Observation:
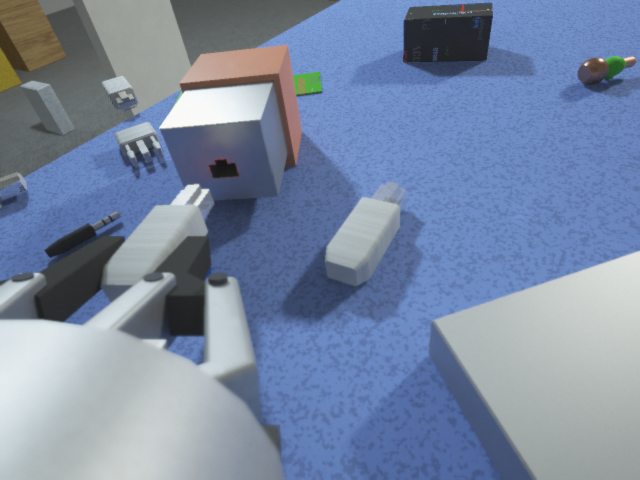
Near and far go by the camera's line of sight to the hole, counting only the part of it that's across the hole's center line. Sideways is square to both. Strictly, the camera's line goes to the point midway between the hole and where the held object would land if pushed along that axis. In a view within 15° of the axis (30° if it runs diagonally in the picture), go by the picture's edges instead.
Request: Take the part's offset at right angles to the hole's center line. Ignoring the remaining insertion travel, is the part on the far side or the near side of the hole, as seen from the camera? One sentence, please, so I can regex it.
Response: It is on the near side.
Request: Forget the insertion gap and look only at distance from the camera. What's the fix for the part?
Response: Move it away from the camera.
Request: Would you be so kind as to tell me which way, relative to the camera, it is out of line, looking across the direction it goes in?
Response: Toward the camera
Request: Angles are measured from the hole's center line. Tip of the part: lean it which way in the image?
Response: Left
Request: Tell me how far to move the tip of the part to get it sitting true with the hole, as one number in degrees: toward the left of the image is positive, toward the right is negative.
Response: 8°
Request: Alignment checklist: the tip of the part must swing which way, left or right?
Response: left
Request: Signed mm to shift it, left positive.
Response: -5.3 mm
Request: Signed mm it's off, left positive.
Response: 5.3 mm
